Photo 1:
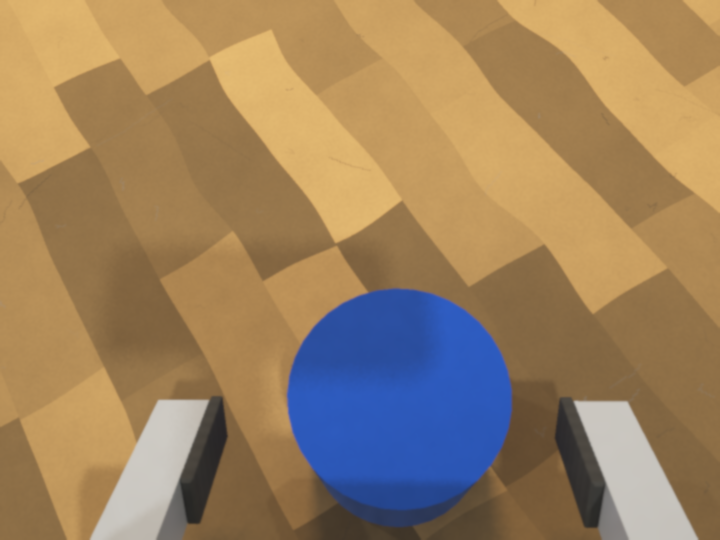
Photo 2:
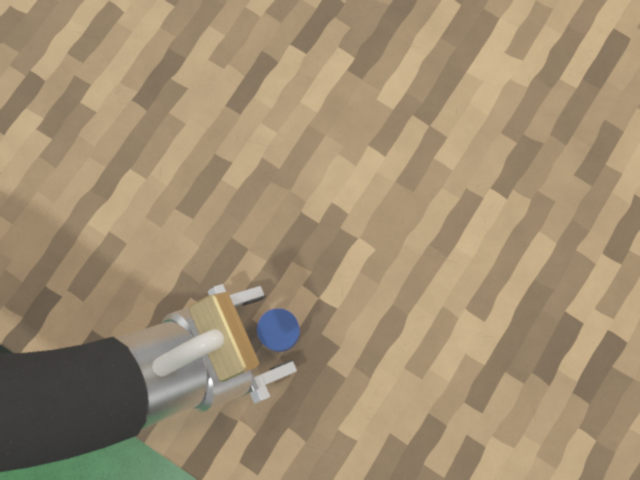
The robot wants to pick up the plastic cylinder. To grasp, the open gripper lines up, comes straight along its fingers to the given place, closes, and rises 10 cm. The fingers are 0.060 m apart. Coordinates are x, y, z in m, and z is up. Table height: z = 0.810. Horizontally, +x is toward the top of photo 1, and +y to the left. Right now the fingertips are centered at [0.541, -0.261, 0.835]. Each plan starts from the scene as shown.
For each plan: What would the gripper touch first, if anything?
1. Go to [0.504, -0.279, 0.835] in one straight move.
Nothing
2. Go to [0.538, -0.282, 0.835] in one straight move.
The plastic cylinder
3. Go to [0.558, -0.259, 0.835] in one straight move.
Nothing
